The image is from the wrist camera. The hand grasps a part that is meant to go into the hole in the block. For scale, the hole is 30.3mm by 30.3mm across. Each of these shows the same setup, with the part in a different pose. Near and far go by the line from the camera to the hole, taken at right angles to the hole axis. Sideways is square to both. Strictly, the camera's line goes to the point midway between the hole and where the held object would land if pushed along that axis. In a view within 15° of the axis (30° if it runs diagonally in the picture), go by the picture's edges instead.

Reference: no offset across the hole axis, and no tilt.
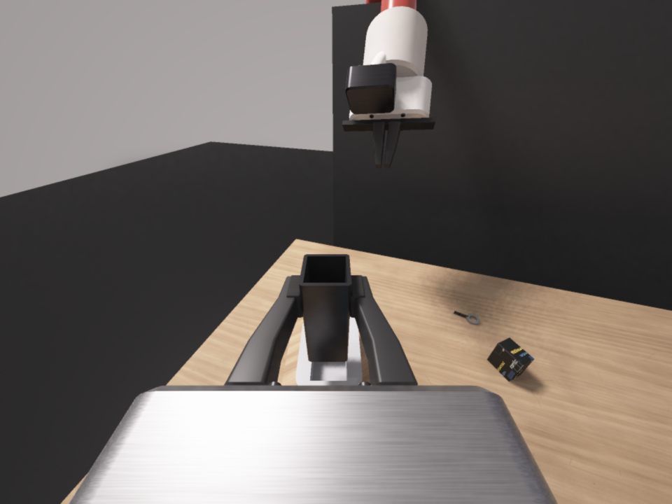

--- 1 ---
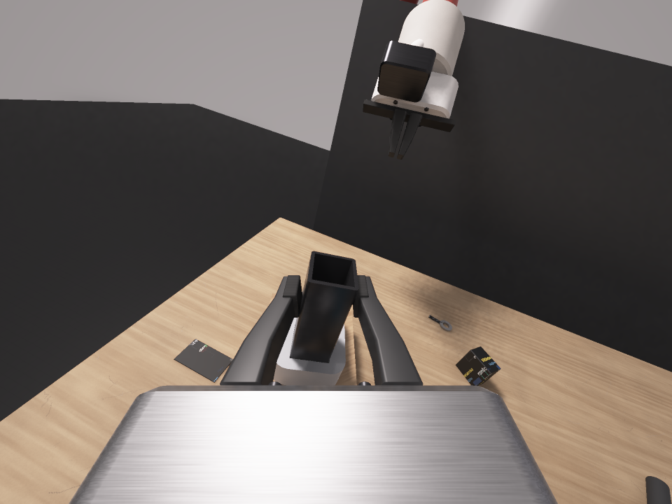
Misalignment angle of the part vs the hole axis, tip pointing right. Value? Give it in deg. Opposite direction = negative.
0
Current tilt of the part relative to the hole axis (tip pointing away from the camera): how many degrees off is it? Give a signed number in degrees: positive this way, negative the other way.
0
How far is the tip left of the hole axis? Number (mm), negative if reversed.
0.1
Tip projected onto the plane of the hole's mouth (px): (311,342)

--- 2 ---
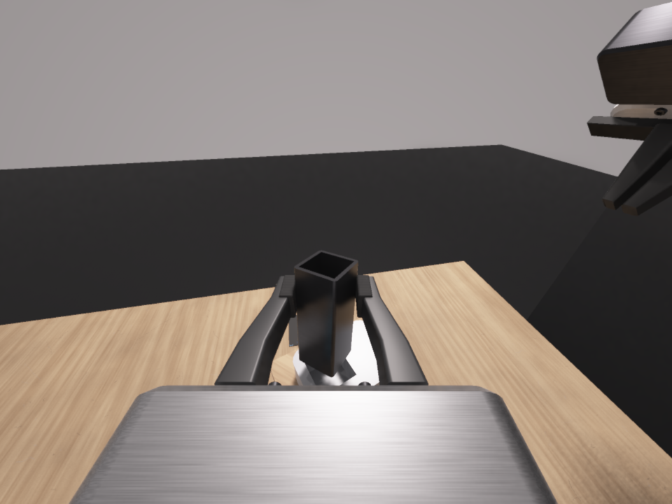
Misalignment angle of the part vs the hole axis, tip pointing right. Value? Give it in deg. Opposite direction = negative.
-2
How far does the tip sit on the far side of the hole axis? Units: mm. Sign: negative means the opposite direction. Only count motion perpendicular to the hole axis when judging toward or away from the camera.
4.3
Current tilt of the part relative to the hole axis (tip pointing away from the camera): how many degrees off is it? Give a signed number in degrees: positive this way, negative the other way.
-10
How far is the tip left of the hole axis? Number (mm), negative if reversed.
2.6
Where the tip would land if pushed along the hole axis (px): (326,362)

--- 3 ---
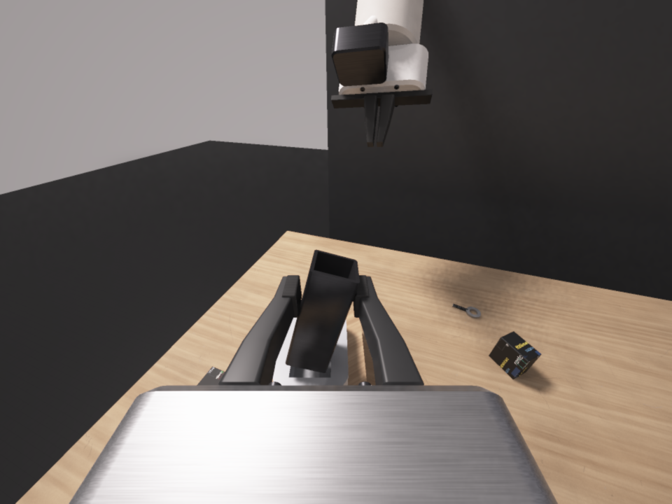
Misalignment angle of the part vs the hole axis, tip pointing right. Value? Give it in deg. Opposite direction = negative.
-17
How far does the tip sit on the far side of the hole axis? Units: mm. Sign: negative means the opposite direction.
1.2
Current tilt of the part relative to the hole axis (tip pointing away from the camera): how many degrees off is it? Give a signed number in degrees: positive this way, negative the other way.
-7
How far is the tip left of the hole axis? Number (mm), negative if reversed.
1.7
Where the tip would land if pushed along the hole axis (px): (309,356)

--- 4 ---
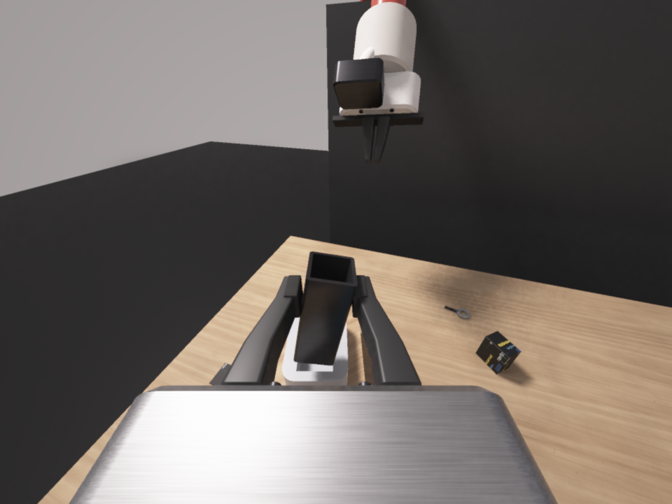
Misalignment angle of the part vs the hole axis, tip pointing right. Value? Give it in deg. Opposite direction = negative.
-11
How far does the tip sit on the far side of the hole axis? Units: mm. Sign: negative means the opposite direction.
-8.6
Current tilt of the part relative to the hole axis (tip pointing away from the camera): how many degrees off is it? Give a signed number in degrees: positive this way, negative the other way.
-2
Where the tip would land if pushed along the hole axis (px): (316,363)

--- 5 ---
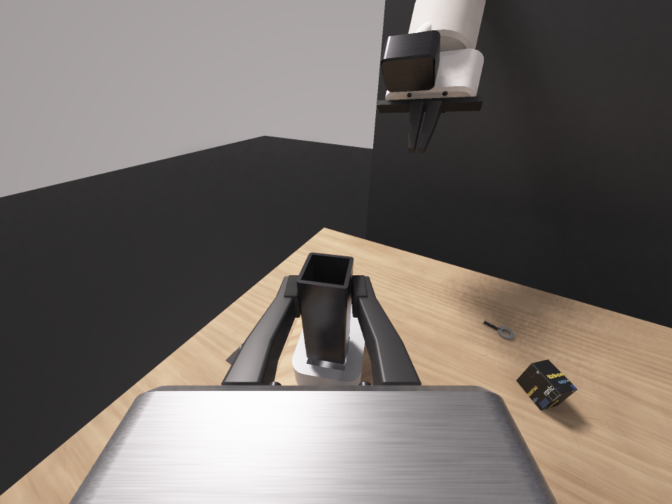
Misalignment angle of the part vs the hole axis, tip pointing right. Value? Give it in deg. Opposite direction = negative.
0
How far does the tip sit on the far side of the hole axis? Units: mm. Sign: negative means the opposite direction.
0.1
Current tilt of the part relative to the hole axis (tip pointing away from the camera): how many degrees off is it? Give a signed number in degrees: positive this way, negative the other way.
0
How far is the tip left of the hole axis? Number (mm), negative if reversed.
0.0
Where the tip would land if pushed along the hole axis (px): (329,349)

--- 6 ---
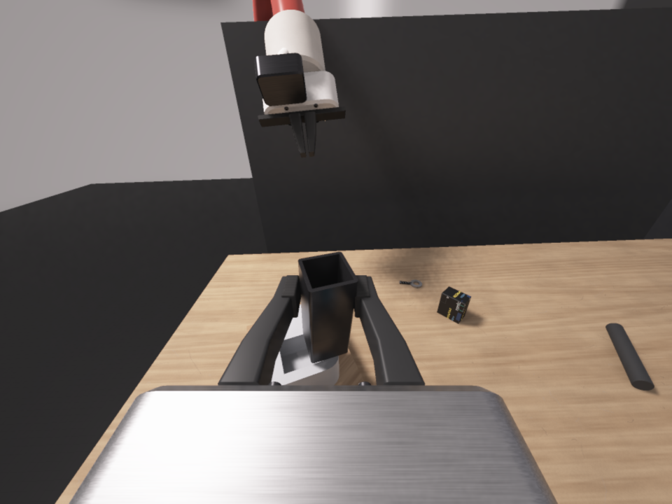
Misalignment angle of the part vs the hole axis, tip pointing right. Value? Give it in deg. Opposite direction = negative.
-3
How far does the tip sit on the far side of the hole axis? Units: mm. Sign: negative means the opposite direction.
2.0
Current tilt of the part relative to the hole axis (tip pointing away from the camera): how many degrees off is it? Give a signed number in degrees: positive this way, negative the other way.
8
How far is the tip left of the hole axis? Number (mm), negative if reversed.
-20.6
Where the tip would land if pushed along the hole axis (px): (325,344)

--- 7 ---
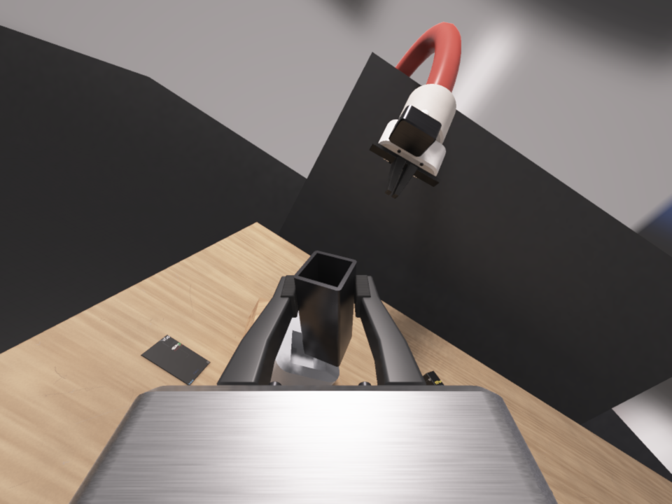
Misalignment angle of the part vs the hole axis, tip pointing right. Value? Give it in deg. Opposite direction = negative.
23
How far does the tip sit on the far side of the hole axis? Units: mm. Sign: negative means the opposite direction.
5.2
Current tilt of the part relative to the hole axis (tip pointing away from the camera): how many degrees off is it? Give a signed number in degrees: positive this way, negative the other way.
22
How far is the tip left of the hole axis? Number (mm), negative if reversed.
-9.5
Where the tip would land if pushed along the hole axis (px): (320,354)
